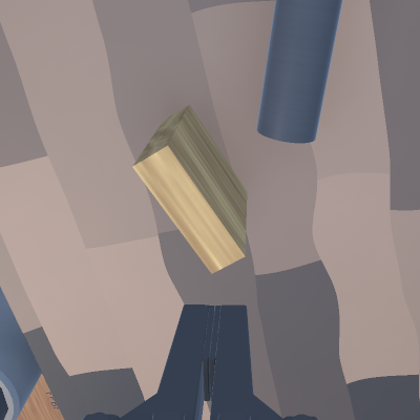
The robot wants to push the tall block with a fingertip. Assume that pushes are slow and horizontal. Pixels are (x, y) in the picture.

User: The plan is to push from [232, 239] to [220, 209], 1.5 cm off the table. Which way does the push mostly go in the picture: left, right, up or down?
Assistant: up

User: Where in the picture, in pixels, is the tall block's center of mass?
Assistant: [199, 181]

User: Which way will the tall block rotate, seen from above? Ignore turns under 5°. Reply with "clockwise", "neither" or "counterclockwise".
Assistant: neither
